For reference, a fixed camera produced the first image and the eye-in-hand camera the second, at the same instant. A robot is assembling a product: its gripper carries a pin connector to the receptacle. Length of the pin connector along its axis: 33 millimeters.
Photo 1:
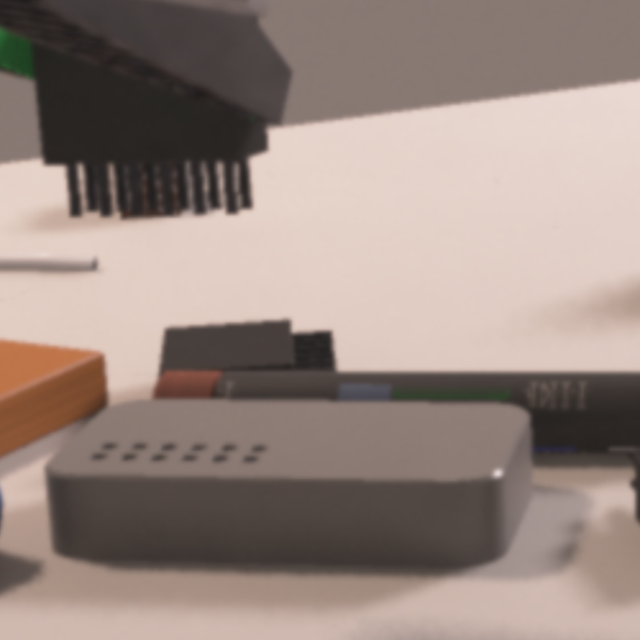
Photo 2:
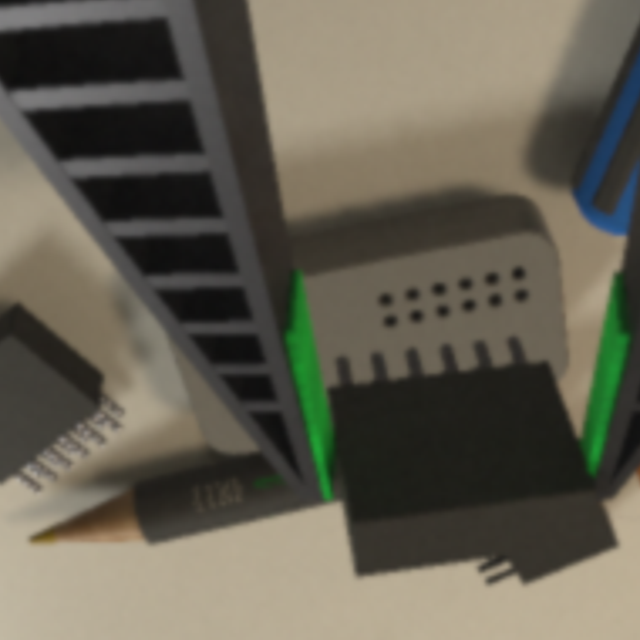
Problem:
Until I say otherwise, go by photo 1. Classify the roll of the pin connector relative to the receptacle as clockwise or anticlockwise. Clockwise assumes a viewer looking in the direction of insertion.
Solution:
Clockwise
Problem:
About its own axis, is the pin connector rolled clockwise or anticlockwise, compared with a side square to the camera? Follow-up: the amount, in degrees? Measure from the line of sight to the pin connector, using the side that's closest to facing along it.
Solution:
Clockwise, 27°
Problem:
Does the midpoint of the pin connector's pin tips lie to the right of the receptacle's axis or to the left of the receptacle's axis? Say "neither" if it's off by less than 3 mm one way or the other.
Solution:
neither
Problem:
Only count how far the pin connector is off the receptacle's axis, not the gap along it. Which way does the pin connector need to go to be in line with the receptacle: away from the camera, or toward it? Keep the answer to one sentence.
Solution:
It needs to go away from the camera.
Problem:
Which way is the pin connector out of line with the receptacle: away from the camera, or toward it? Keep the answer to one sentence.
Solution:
It is out of line toward the camera.
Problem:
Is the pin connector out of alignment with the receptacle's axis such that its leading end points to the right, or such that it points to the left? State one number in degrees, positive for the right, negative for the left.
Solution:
1
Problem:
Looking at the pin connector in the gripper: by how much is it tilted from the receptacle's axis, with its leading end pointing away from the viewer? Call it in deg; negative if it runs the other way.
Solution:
-5
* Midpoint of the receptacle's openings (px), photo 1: [178, 452]
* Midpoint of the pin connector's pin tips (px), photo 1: [161, 213]
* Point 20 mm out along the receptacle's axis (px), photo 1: [168, 334]
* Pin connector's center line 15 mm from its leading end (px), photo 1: [152, 112]
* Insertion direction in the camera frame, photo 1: [0.03, 0.97, 0.25]
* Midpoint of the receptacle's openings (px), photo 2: [454, 297]
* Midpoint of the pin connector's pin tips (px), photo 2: [428, 363]
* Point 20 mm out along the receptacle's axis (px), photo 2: [471, 361]
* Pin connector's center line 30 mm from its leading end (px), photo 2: [469, 515]
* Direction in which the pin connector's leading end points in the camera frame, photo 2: [-0.21, -0.72, 0.66]
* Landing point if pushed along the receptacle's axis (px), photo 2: [395, 210]
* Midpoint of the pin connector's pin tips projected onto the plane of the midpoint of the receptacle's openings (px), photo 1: [184, 499]
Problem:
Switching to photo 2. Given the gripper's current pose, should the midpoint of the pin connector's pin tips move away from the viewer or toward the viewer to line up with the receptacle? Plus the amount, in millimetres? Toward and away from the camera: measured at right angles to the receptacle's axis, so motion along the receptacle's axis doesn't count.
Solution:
Away, 21.7 mm
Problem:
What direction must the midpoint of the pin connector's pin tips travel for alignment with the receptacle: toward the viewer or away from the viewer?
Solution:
Away
